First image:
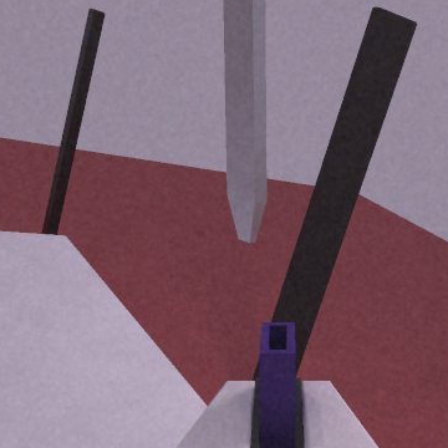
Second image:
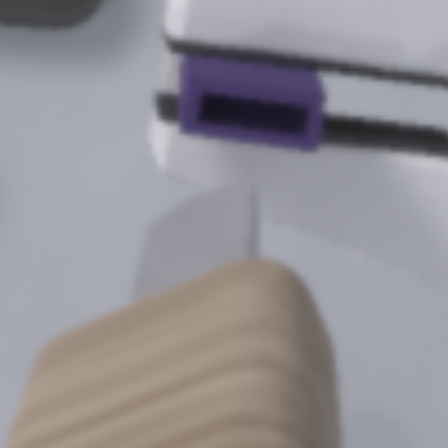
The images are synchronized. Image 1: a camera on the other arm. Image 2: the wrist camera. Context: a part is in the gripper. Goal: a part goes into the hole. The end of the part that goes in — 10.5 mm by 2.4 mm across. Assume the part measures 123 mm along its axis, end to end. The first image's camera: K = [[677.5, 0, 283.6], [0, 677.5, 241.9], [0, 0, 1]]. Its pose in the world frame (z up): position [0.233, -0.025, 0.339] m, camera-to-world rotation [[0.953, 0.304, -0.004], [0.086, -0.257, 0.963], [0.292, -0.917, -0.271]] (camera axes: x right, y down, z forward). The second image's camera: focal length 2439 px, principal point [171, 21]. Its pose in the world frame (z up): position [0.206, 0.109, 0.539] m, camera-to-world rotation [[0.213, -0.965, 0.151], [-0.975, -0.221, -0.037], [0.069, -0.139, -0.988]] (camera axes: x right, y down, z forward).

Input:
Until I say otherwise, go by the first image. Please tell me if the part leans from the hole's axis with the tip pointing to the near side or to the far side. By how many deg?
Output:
3 deg to the near side
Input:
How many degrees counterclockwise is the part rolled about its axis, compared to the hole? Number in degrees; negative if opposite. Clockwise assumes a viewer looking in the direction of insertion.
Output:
32
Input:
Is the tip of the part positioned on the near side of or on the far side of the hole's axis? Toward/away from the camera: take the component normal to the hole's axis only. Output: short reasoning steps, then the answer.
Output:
Tip at [246, 240], hole at [277, 337]
Gap along the axis ≈ 16.9 mm
Pushed straight in, it lands at [248, 327]
Its miss has a component of 9.6 px to the far side
Scale that way ≈ 2.09 px/mm
Offset = 9.6 / 2.09 = 4.6 mm
Answer: far side
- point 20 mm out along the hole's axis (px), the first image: [277, 230]
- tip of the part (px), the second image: [206, 197]
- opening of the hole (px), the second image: [253, 114]
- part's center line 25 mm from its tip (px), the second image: [197, 260]
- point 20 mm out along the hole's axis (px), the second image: [261, 153]
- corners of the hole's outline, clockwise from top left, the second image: [201, 91], [310, 106], [305, 137], [196, 122]
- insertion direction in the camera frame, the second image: [0.00, -0.15, 0.99]
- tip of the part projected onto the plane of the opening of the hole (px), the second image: [203, 161]
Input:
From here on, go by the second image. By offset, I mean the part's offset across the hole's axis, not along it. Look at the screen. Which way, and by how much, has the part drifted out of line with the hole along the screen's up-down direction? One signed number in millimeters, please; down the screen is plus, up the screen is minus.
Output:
+5.0 mm
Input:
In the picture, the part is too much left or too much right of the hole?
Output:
Too much left
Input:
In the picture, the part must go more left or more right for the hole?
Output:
More right
